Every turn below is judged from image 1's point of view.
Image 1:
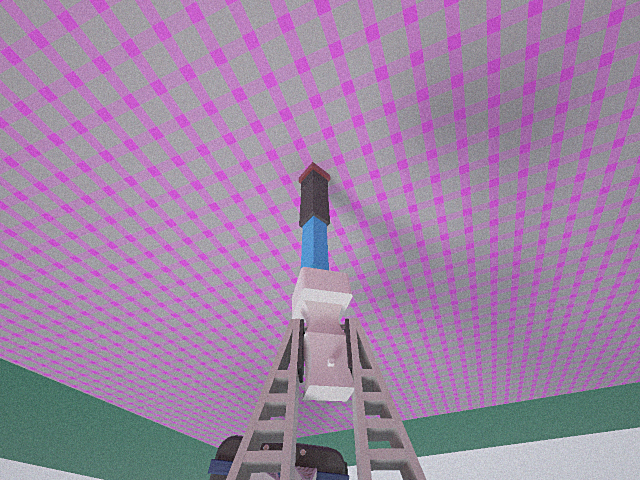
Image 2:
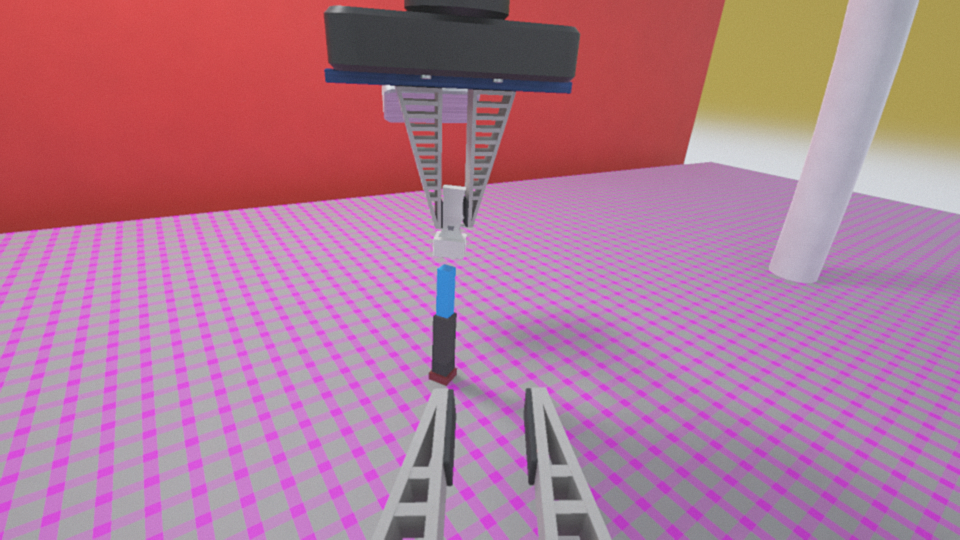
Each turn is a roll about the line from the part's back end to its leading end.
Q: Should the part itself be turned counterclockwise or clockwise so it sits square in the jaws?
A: counterclockwise

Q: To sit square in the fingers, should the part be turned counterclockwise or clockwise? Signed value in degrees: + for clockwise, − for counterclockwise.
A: -16.1
